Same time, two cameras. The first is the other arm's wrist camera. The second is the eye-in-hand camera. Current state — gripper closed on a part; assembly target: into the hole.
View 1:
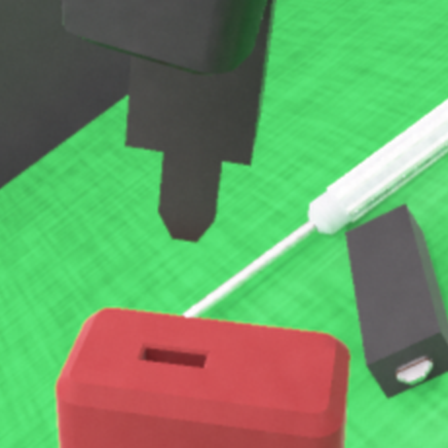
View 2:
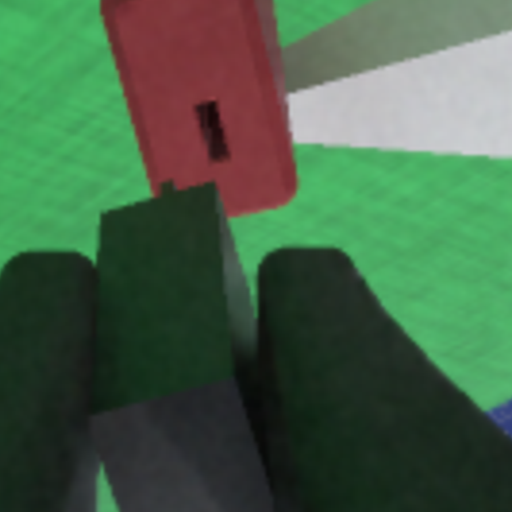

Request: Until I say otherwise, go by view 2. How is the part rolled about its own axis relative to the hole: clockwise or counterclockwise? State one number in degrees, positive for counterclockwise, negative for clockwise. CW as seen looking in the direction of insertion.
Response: 3

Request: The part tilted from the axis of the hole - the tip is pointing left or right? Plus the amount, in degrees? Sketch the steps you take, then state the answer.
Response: Tip at [174, 193]
30 mm back along its center line: [181, 388]
If it were straight, that would be at [172, 433]
The difference has a component of 9.4 px right
At about 15.78 px/mm, that's 9.4 / 15.78 = 0.6 mm
Its back end leans asin(0.6 / 30) = 1° that way, so its tip points left
Answer: 1° left

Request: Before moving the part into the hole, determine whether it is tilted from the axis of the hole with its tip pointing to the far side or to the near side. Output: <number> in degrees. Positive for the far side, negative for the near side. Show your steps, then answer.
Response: If it were straight, the part would be seen about 30° from end-on
It's seen about 24° from end-on
Its back end leans 30 - 24 = 6° to the near side, so its tip points to the far side
Answer: 6

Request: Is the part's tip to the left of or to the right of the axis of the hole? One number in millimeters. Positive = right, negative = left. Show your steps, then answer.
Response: Tip at [174, 193], hole at [212, 132]
Gap along the axis ≈ 9.8 mm
Pushed straight in, it lands at [175, 136]
Its miss has a component of 37.1 px left
Scale that way ≈ 11.52 px/mm
Offset = 37.1 / 11.52 = 3.2 mm
Answer: -3.2

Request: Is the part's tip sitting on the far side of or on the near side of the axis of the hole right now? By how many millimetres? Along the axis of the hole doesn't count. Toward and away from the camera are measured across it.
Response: 0.4 mm to the far side

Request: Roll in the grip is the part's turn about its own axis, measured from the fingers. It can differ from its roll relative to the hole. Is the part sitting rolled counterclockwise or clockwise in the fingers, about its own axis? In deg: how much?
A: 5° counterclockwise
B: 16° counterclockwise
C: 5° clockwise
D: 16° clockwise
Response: B
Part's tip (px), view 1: [184, 239]
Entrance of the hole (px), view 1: [174, 355]
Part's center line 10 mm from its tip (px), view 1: [194, 140]
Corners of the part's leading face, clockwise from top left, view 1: [172, 235], [197, 239], [196, 243], [171, 239]
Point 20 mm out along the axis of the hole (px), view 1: [171, 151]
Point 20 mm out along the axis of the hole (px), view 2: [217, 258]
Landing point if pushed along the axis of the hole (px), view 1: [185, 332]

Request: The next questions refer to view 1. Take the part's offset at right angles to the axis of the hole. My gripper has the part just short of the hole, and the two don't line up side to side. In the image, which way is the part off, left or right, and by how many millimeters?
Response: Right, 1.0 mm

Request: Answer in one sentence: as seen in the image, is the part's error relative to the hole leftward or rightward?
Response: Its error is rightward.
